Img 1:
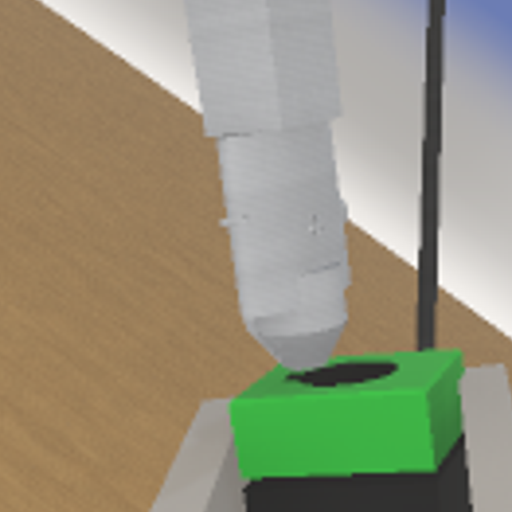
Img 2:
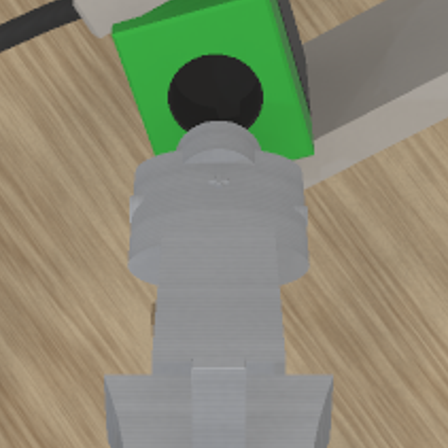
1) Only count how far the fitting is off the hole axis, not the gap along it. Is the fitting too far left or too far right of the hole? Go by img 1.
left
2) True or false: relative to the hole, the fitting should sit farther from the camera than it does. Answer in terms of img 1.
False
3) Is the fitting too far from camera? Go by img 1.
Yes
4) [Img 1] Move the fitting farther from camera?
No
